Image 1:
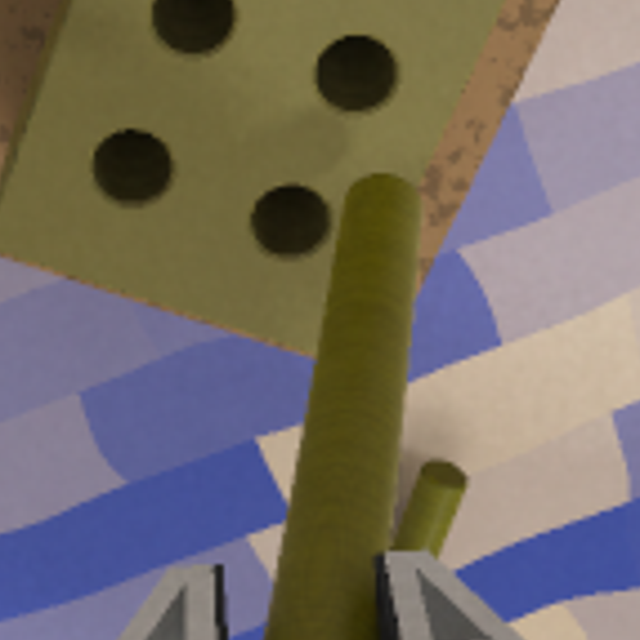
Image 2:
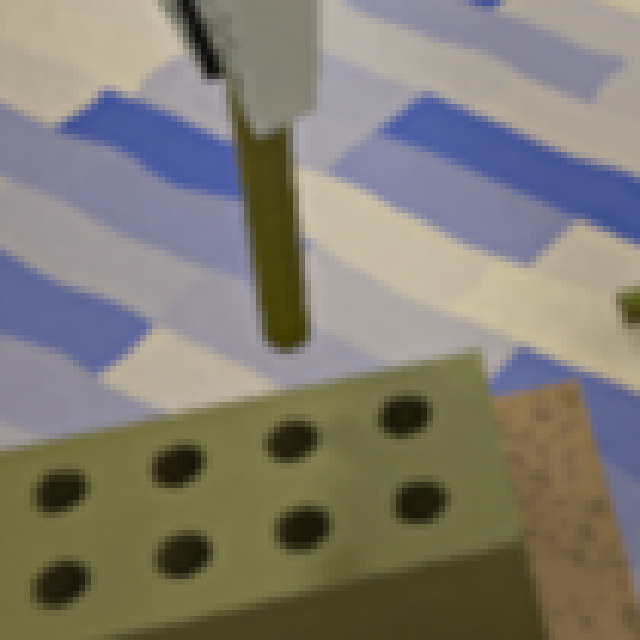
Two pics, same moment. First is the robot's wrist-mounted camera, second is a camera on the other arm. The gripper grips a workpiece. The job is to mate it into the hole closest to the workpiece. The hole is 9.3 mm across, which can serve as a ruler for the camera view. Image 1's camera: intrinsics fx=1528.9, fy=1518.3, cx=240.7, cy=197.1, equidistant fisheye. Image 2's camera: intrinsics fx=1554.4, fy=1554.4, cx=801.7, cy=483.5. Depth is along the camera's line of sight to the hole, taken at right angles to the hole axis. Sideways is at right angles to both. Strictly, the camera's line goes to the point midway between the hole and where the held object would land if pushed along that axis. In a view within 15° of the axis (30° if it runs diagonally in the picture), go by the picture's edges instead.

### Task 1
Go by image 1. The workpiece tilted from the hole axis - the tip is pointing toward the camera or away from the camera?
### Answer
toward

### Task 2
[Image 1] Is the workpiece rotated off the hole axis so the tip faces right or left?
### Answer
right

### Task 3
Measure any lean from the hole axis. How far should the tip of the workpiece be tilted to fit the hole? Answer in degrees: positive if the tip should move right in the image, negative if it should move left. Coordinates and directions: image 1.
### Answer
-12°

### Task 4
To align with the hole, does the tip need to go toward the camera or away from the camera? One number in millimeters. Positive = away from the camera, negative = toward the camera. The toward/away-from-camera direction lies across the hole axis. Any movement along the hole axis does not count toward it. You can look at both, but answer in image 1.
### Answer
-5.7
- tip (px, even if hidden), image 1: (383, 205)
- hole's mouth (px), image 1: (356, 75)
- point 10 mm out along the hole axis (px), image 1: (366, 105)
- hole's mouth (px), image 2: (291, 439)
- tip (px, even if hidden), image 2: (286, 334)
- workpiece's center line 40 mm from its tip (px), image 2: (266, 169)
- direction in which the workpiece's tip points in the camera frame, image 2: [-0.20, 0.52, 0.83]
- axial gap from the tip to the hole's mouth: 23.3 mm
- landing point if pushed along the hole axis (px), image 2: (320, 422)
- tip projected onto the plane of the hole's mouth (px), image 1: (358, 123)

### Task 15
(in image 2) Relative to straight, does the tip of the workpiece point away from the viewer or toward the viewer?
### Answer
away

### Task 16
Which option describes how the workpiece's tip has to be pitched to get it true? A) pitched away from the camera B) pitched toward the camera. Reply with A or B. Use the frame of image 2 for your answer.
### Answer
B
